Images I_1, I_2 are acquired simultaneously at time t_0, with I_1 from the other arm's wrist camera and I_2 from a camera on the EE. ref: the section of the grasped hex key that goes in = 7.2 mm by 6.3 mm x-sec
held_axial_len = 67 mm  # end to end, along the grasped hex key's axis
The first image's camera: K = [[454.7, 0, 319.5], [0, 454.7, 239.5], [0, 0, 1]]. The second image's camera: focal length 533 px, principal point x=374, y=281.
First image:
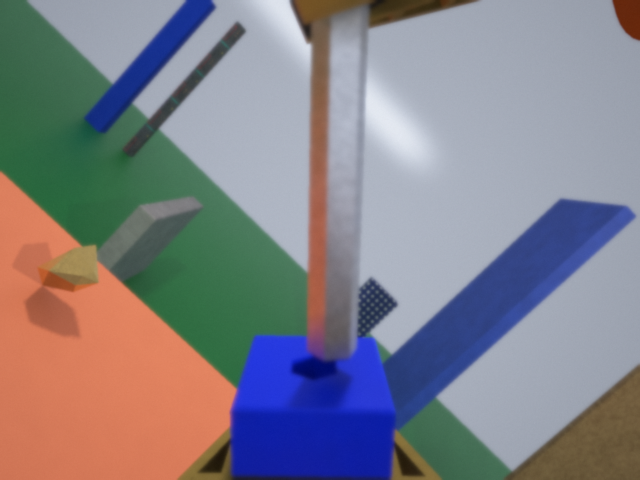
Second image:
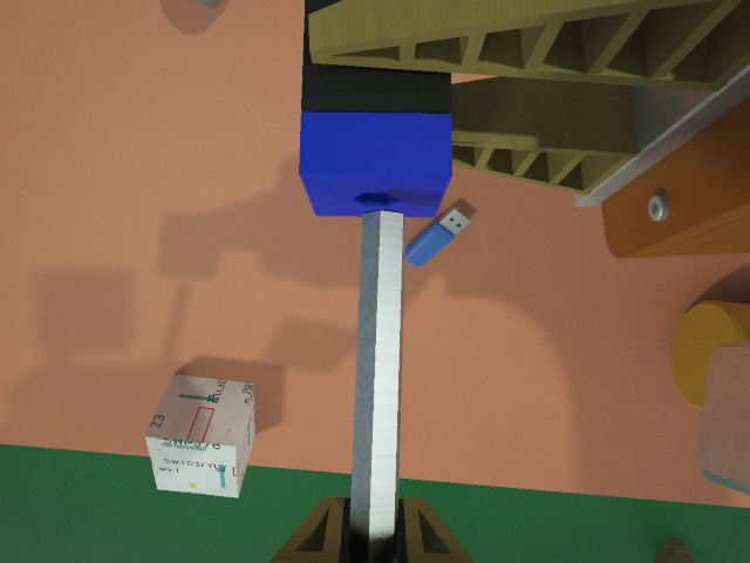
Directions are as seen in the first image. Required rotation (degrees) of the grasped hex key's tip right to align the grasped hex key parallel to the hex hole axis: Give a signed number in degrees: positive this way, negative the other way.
0
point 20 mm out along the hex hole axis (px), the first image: x=316, y=234
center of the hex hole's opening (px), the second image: x=375, y=199
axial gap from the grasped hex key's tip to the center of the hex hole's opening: 3.1 mm
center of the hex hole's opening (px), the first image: x=314, y=366
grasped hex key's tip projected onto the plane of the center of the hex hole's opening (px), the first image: x=331, y=372
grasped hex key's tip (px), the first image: x=331, y=352
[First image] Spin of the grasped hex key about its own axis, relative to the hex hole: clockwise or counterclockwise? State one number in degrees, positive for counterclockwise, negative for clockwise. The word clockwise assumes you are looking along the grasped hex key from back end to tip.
-20
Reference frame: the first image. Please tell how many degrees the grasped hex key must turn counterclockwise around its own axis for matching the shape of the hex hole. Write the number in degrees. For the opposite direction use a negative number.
20
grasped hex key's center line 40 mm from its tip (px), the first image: x=339, y=56
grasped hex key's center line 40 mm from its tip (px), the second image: x=375, y=484
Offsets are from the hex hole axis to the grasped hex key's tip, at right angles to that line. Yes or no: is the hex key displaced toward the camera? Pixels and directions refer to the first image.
Yes
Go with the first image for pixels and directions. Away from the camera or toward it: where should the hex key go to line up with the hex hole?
Away from it
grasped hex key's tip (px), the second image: x=384, y=214
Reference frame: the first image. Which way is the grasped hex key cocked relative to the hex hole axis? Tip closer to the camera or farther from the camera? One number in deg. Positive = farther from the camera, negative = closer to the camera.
-1
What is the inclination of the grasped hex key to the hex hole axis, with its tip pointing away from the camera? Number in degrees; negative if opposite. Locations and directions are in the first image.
-1
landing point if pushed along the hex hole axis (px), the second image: x=384, y=195
